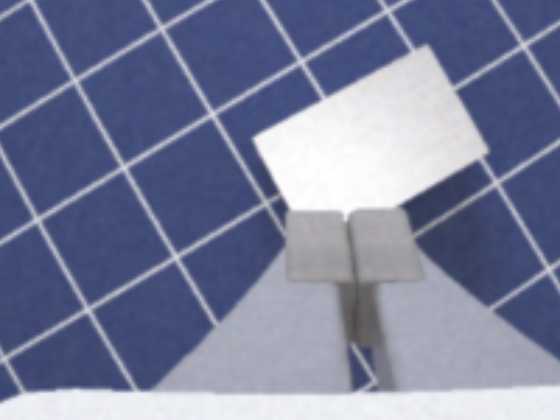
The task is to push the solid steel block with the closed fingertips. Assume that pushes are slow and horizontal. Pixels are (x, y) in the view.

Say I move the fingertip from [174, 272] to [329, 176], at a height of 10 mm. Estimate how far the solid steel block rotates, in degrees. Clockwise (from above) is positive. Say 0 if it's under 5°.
0
